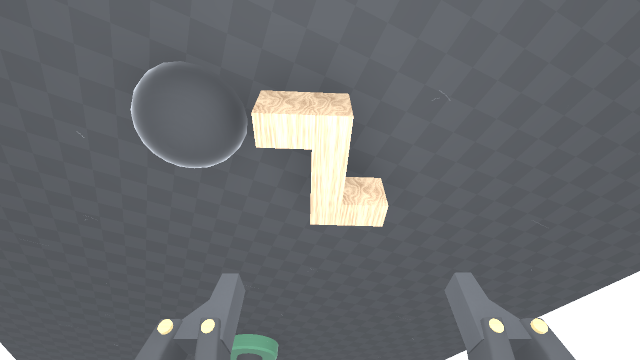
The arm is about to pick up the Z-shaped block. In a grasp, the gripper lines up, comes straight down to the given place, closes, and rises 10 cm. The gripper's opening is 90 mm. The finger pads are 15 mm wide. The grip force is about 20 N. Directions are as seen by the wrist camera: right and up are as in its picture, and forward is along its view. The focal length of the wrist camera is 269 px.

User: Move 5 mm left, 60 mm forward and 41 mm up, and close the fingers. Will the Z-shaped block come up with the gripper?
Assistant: No

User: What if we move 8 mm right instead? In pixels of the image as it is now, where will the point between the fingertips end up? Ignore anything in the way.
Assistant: [364, 282]

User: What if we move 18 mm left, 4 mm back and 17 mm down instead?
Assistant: [303, 327]

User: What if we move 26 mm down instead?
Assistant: [345, 342]

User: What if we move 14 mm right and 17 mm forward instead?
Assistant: [371, 269]
